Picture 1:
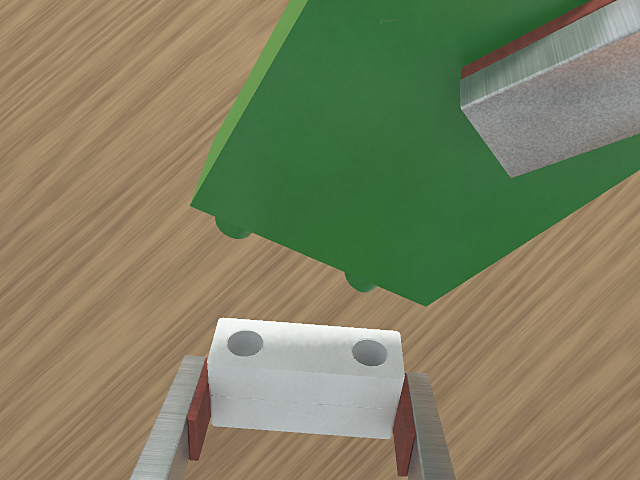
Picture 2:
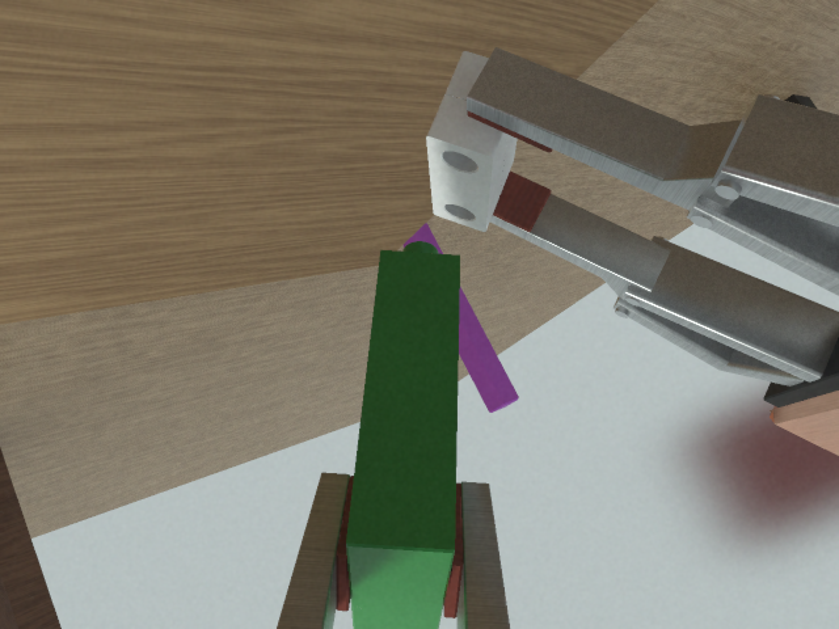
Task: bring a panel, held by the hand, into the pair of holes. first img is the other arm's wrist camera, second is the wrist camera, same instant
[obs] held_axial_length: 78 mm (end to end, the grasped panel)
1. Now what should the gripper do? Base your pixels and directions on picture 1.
Swing the panel's rear end 25° left and 20° to the far side, pivoting on its tip. Move the panel 4 mm right. Then push it straight in.
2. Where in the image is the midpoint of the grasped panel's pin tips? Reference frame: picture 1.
[298, 250]
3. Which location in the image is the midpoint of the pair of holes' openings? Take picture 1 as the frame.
[307, 346]
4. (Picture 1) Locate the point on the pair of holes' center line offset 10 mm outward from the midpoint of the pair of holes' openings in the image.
[309, 317]
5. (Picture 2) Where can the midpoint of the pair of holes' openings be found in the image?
[459, 189]
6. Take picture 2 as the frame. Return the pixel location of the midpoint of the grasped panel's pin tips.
[417, 296]
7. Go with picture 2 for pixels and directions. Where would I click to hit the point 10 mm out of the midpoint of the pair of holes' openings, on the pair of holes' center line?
[445, 223]
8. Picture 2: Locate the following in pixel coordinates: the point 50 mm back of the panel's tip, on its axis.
[406, 470]
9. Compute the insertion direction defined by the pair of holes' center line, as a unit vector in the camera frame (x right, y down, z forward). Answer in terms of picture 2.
[0.37, -0.91, 0.21]
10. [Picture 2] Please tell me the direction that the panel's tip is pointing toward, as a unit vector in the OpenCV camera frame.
[0.05, -0.76, 0.64]
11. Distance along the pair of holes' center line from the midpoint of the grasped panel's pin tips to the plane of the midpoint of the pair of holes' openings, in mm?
30 mm
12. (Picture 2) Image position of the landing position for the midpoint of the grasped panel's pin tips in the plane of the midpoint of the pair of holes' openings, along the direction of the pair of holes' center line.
[458, 195]
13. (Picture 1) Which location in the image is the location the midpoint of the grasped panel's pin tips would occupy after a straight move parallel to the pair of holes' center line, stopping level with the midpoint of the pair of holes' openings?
[293, 345]
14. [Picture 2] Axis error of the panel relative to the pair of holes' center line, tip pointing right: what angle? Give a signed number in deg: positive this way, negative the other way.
-14
